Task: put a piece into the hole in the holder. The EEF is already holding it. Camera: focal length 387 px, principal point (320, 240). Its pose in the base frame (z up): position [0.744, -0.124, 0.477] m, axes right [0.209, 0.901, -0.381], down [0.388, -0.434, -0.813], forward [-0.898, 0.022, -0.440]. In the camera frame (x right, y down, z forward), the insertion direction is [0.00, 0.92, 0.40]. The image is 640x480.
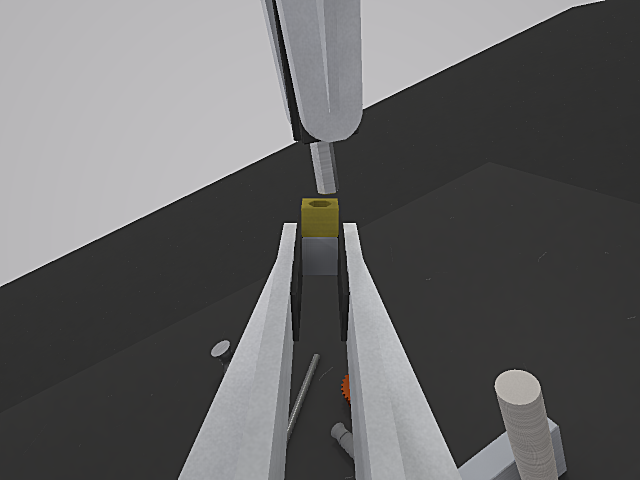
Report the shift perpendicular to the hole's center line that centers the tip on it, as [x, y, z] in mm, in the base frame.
[1.4, -3.0, 1.3]

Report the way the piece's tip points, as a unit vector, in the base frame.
[0.03, -0.24, -0.97]

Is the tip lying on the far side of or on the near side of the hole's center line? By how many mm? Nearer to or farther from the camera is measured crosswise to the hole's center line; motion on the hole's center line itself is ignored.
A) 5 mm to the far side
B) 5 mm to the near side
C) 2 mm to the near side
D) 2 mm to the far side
D

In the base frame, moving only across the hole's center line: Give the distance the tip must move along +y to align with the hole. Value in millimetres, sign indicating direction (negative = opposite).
-3

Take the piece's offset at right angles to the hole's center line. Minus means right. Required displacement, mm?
3 mm

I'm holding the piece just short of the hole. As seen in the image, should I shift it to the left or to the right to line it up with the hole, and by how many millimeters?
To the left, 3 mm

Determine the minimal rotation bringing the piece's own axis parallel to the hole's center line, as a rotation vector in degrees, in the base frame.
[-9, 2, -1]

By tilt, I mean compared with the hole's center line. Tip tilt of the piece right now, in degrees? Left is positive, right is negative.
-9.2°

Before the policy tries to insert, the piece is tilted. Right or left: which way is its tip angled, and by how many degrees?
Right, 9.2 degrees
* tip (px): (328, 191)
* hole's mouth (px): (319, 203)
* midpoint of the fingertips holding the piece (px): (325, 137)
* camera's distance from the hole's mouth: 12.5 cm
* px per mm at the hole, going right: 3.1
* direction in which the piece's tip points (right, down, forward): [0.16, 0.91, 0.39]
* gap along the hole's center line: 3 mm
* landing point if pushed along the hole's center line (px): (328, 201)
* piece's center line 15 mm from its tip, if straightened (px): (329, 144)
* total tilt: 9.2°
